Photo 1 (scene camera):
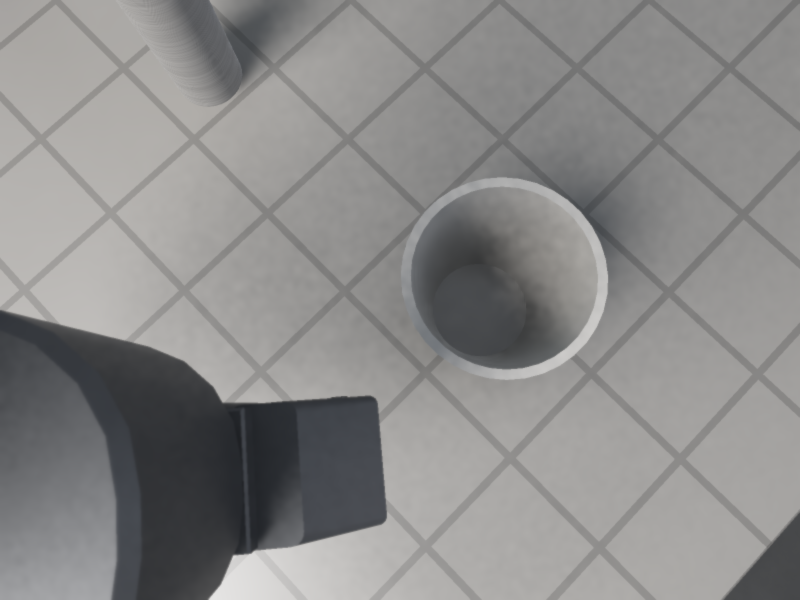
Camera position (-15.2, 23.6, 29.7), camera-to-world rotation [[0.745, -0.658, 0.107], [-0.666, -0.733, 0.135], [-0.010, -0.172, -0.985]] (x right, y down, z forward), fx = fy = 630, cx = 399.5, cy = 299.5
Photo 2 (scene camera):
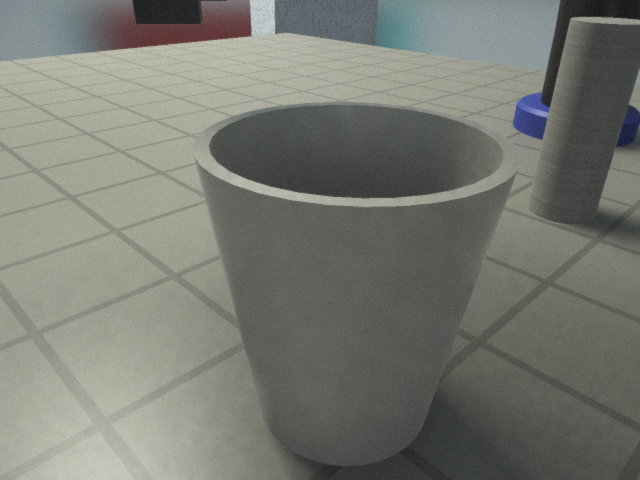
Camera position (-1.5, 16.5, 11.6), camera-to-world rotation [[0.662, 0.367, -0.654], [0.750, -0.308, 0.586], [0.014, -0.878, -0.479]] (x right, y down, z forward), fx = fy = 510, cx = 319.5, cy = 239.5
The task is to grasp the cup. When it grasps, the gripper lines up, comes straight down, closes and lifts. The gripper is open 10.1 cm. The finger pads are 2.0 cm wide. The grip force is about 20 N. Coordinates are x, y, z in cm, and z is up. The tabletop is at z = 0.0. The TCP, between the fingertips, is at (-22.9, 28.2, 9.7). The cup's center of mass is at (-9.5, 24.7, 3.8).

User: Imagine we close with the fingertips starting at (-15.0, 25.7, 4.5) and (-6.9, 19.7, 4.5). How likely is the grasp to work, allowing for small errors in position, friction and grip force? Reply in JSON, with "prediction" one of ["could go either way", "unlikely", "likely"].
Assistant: {"prediction": "could go either way"}
